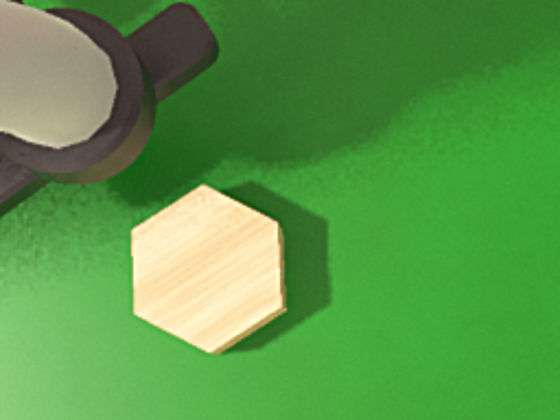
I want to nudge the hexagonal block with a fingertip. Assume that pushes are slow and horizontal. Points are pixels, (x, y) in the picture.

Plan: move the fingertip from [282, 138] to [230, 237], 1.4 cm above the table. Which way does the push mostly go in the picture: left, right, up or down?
down

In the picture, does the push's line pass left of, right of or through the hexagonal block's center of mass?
Through it

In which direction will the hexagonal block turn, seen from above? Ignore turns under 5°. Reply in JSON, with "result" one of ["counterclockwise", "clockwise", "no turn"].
{"result": "no turn"}
